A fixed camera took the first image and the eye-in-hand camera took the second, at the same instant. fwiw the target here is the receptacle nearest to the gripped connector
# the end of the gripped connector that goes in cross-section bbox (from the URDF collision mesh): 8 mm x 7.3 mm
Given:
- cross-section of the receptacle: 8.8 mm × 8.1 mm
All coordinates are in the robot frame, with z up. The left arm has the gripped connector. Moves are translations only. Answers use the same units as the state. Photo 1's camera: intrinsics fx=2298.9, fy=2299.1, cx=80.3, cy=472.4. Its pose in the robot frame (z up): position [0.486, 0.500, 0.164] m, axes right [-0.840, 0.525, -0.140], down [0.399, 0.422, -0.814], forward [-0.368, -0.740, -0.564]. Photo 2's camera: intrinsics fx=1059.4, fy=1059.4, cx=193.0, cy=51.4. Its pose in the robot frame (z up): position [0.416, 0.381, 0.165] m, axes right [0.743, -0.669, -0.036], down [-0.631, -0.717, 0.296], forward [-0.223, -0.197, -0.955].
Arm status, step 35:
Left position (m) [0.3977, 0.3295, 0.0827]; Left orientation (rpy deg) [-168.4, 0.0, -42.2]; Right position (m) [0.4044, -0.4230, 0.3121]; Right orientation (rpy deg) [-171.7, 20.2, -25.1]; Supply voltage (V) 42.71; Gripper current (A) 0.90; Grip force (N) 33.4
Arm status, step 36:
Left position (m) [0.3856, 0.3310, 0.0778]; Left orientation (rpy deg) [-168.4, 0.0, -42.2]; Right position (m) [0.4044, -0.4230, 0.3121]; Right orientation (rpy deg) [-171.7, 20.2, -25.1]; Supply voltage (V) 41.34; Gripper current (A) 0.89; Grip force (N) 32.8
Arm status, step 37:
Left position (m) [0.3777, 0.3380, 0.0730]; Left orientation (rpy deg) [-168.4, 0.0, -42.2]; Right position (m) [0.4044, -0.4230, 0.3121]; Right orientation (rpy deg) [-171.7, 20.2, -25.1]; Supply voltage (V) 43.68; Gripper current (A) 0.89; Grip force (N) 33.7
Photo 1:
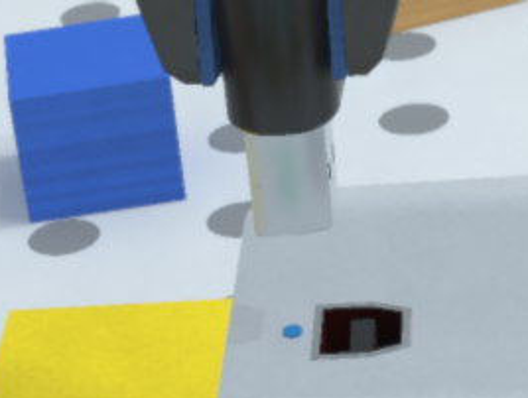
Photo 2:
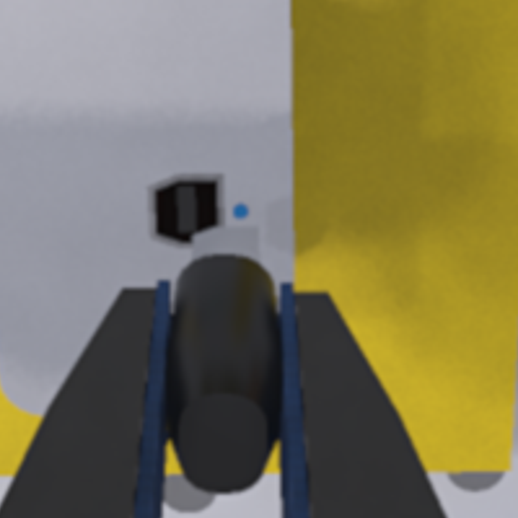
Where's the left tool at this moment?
[0.3777, 0.3380, 0.0730]

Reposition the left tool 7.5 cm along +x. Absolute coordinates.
[0.4527, 0.3380, 0.0730]

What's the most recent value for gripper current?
0.89 A
